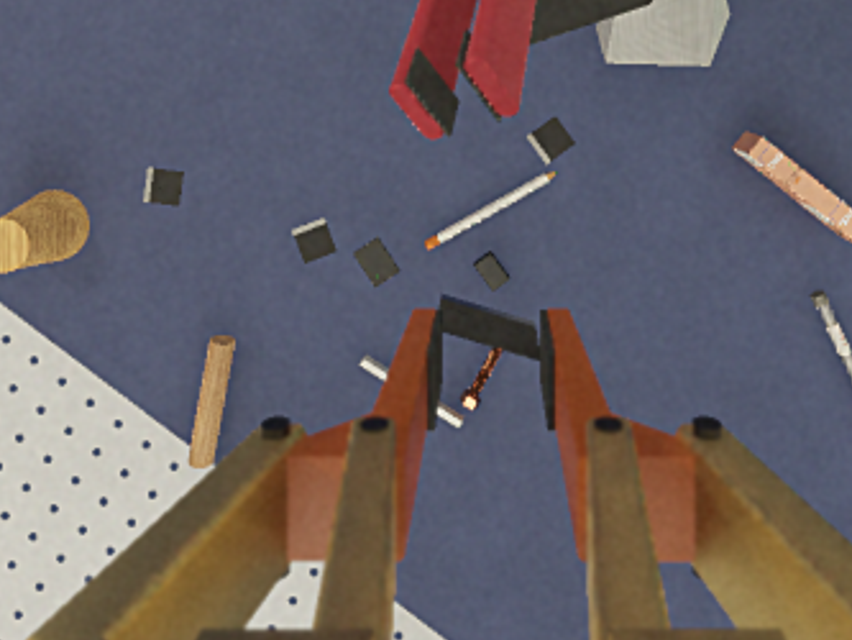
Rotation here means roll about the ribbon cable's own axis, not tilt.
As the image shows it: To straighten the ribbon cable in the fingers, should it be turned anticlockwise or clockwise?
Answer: Anticlockwise
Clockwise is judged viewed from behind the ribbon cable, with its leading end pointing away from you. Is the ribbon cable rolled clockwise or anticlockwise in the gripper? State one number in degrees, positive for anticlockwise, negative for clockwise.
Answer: -17
